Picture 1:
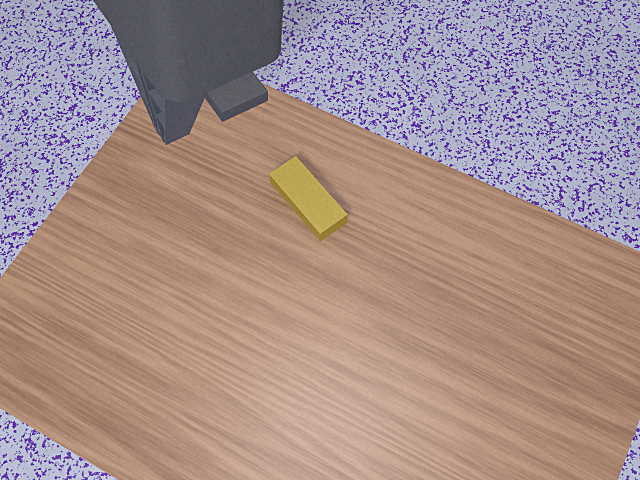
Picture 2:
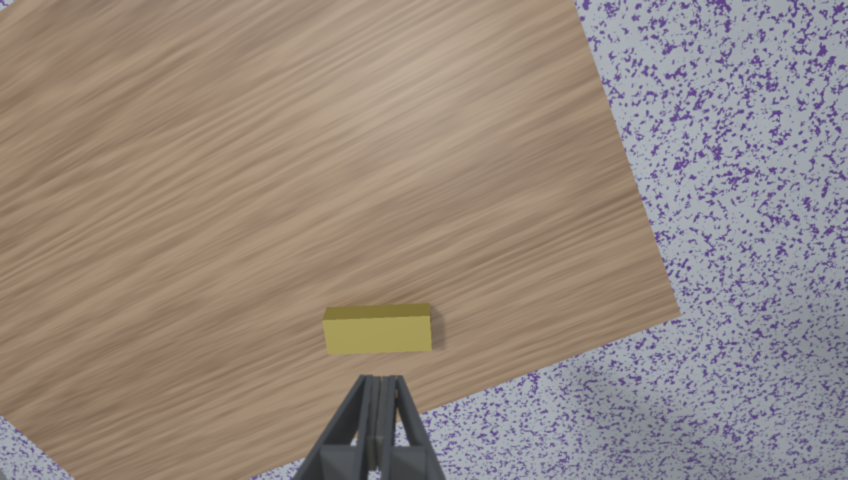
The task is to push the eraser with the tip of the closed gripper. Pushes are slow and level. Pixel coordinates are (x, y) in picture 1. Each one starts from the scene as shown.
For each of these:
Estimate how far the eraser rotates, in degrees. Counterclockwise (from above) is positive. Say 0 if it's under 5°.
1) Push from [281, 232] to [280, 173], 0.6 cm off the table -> -23
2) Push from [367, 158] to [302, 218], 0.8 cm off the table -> -42
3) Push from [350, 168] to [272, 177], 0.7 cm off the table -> 39
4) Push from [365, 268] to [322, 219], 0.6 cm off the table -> 0
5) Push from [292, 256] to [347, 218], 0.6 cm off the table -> 43
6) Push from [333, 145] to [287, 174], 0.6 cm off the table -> 28
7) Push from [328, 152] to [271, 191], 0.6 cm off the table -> 52
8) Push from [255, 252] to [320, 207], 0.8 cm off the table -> 32
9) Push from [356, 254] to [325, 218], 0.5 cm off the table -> 0
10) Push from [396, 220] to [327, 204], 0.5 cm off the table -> -11
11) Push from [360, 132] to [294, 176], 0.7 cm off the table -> 24
